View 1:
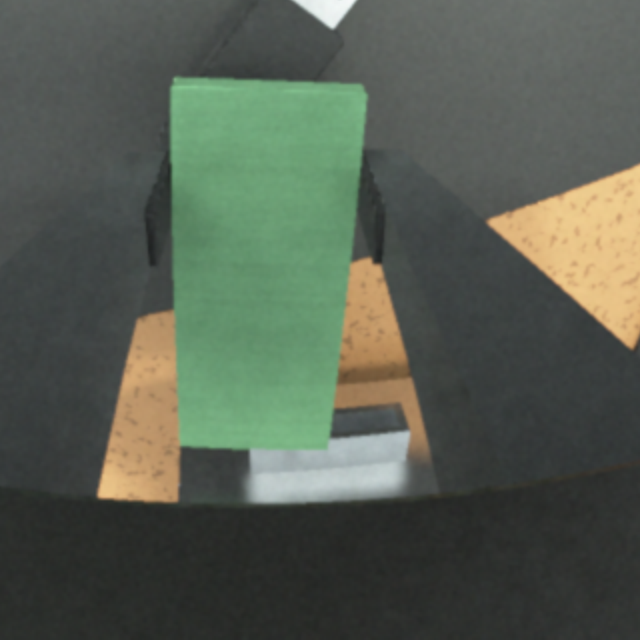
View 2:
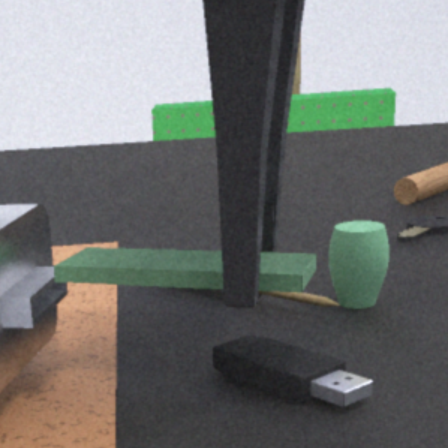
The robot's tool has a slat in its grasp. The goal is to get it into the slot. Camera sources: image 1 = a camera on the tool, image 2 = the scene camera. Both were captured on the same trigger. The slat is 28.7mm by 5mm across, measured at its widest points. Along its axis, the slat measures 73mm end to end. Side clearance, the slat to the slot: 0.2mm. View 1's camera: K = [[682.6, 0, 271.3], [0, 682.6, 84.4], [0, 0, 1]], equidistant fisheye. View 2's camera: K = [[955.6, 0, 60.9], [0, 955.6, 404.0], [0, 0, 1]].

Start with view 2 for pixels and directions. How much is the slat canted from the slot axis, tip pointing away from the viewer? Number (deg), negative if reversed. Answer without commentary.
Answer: +2

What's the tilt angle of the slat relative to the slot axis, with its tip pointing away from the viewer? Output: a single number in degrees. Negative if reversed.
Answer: +2

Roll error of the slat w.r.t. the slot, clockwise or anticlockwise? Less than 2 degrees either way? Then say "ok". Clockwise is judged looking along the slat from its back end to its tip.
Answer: Clockwise

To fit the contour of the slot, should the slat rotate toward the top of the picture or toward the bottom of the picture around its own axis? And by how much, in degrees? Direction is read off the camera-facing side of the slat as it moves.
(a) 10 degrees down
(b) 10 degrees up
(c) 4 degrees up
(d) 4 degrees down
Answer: d

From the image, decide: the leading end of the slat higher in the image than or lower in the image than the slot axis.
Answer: Higher

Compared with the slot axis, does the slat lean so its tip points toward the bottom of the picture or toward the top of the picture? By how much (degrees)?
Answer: Up, 2 degrees

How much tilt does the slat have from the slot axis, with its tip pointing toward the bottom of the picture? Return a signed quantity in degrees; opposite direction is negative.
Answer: -2

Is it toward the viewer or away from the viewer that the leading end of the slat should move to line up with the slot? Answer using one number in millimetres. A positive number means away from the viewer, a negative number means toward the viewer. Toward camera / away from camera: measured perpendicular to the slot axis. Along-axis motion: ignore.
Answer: -13.5
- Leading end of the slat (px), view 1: (253, 441)
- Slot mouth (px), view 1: (328, 423)
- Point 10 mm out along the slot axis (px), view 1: (330, 389)
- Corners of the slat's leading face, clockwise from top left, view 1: (182, 429), (325, 433), (327, 450), (179, 446)
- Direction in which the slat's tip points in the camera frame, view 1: [-0.04, 0.96, 0.27]
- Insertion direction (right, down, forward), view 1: [0.00, 0.95, 0.30]
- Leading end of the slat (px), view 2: (71, 263)
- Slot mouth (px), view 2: (49, 295)
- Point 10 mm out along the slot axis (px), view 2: (81, 296)
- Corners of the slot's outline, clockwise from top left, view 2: (32, 302), (64, 273), (65, 290), (34, 319)
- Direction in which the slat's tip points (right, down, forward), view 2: [-0.93, -0.09, 0.36]
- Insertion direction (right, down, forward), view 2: [-0.95, -0.05, 0.32]
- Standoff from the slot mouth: 2.1 mm
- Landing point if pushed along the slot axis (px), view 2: (64, 263)
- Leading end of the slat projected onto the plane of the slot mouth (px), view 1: (254, 447)
